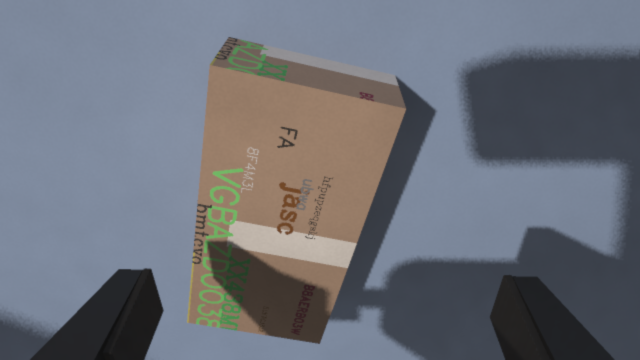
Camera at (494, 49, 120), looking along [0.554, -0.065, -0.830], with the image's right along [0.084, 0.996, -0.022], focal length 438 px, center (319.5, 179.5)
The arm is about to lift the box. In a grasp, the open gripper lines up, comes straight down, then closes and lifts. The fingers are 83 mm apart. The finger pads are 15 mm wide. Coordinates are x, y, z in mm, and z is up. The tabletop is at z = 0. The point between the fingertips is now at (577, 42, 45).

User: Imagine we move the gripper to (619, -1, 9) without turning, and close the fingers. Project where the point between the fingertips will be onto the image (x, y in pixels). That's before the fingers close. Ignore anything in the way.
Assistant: (221, 299)

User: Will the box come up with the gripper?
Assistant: No.
